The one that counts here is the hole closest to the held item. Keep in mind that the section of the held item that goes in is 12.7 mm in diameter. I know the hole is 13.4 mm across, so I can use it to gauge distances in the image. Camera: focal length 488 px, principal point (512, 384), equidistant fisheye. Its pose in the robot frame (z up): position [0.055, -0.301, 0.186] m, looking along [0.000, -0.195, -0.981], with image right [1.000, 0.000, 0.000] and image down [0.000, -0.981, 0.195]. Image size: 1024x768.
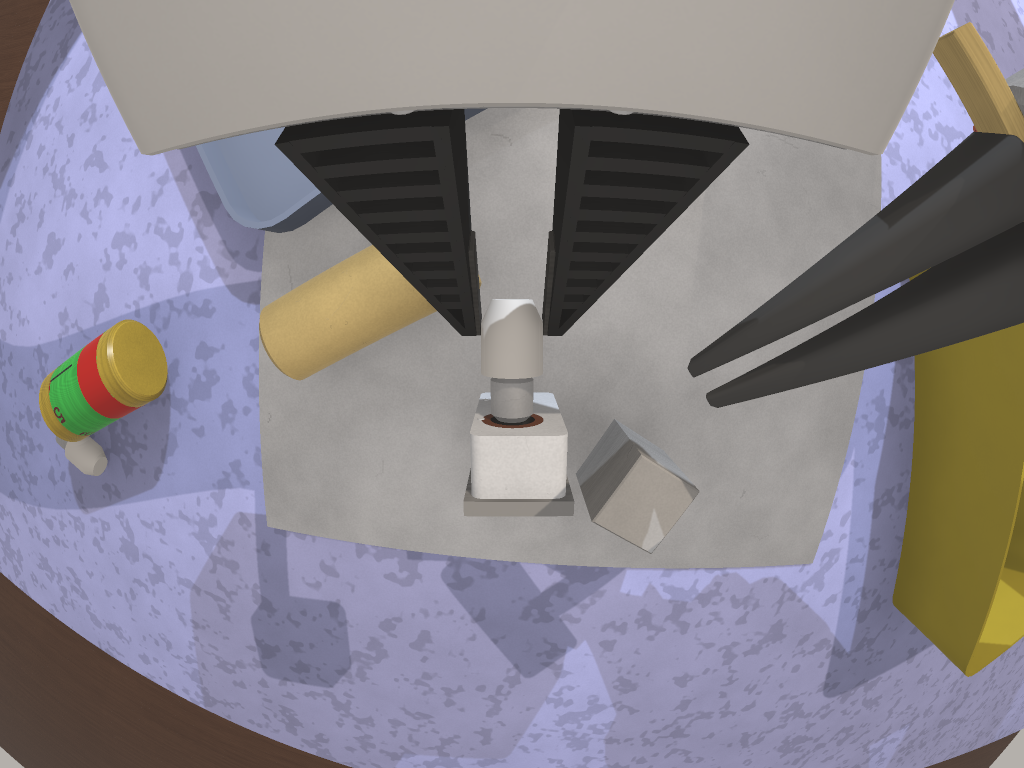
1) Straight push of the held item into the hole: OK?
Yes. It's lined up and straight, so slide it straight in.
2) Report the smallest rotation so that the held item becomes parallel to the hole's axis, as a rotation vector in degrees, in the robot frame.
[0, 0, 0]
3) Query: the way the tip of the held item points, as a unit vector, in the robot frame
[0.00, -1.00, 0.00]
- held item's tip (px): (512, 418)
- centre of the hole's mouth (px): (512, 419)
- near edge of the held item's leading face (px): (512, 422)
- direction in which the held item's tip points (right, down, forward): [0.00, 0.98, 0.20]
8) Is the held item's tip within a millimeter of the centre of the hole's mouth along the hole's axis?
yes
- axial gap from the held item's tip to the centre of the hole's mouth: 0.2 mm
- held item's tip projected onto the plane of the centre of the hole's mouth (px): (512, 419)
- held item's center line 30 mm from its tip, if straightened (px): (512, 318)
